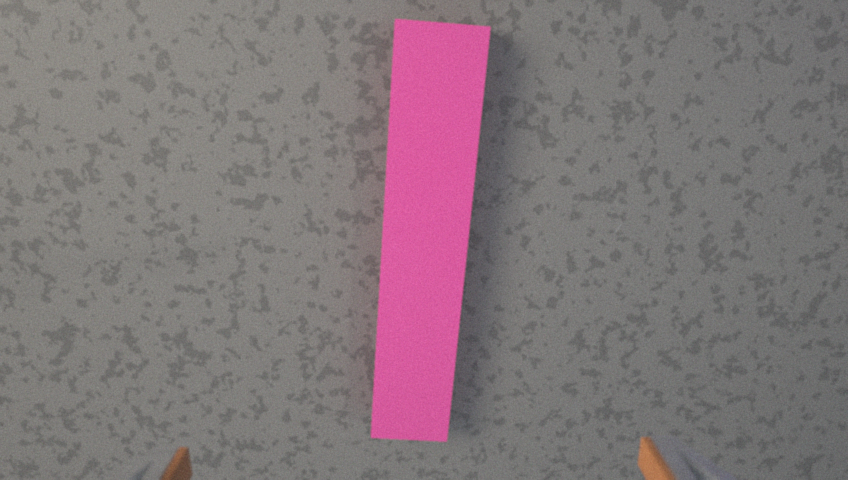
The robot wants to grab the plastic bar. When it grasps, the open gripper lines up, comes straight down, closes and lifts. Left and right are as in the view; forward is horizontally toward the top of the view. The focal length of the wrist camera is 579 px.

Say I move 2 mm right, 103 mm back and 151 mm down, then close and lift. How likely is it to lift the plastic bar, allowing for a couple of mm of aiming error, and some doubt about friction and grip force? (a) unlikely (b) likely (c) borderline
c

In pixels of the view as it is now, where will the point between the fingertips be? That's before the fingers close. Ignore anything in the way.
[418, 426]

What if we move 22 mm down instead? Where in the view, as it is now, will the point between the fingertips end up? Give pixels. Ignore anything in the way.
[415, 384]
